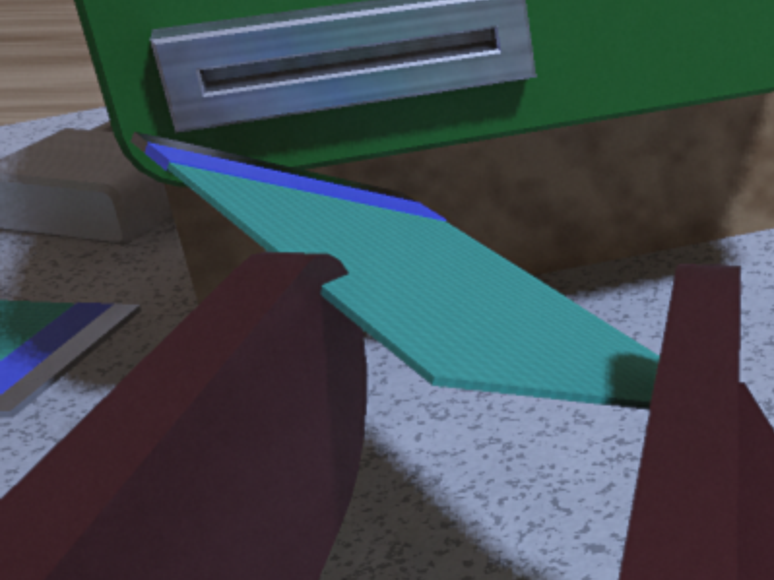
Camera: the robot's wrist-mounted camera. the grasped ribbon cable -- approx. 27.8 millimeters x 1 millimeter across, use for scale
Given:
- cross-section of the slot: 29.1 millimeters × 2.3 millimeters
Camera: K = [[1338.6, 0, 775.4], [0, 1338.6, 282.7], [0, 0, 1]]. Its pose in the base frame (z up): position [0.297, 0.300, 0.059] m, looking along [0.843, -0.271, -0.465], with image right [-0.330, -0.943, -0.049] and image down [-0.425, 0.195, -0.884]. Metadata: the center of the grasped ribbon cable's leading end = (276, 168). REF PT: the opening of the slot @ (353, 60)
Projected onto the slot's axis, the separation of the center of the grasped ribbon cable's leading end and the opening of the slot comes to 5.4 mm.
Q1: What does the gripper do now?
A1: Swing the grasped ribbon cable's rear end 21° to the left, pivoting on its tip. Twist it 30° anticlockwise, as seen from its rear end. Move the grasped ribbon cable 8.6 mm to the right and 8.9 mm toward the viewer. Then slide it straight in.

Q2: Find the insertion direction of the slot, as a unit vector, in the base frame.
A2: [1.00, 0.00, 0.00]

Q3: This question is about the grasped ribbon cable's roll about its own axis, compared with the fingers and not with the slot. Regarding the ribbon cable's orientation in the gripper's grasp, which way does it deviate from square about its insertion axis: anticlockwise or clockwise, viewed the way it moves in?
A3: Clockwise

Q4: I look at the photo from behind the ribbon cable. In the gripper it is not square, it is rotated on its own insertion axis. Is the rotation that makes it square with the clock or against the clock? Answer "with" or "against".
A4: against

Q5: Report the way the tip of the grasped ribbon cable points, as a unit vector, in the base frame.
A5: [0.94, 0.35, 0.00]

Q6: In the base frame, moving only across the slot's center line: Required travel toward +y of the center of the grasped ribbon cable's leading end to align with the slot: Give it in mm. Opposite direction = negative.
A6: -9.4

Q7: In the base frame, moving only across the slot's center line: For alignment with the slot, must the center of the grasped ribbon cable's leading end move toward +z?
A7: Yes
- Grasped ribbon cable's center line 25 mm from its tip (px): (387, 246)
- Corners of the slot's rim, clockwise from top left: (199, 71), (494, 28), (498, 50), (205, 93)
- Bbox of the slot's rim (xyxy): [199, 28, 498, 93]
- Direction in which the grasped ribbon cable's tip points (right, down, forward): [-0.64, -0.33, 0.69]
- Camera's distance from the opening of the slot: 14.5 cm
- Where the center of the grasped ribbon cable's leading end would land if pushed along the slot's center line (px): (275, 150)
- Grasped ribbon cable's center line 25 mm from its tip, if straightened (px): (281, 274)
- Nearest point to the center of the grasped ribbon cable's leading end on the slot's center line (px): (357, 76)
